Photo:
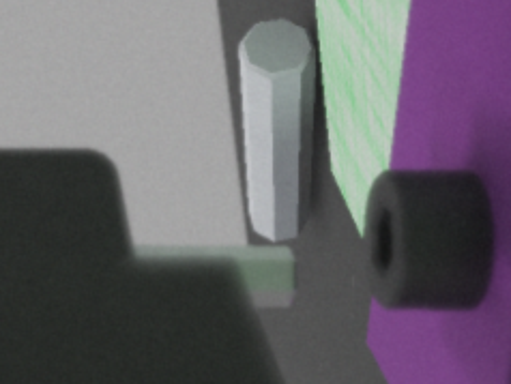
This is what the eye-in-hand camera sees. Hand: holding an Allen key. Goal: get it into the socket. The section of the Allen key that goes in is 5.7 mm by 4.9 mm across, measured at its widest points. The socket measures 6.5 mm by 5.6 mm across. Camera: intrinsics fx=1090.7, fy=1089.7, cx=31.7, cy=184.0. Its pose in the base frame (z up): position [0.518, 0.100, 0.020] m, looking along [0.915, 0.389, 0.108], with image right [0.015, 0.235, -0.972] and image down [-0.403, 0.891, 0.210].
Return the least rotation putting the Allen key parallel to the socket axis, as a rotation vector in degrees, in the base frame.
[0, 0, 0]
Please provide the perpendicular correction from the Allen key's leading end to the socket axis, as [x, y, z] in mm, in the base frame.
[-0.1, -3.9, -0.9]
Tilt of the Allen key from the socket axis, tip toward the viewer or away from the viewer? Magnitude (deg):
0°
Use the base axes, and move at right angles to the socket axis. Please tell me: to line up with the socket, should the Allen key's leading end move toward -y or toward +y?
-y
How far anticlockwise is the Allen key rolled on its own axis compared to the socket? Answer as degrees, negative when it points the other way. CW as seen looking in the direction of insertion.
-1
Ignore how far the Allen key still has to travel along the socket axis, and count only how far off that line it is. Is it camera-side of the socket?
No.
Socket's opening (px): [381, 239]
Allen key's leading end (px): [291, 276]
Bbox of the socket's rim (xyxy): [372, 206, 391, 272]
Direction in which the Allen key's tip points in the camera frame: [1.00, 0.01, -0.02]
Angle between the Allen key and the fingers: 91°
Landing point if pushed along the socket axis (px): [375, 277]
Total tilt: 0°
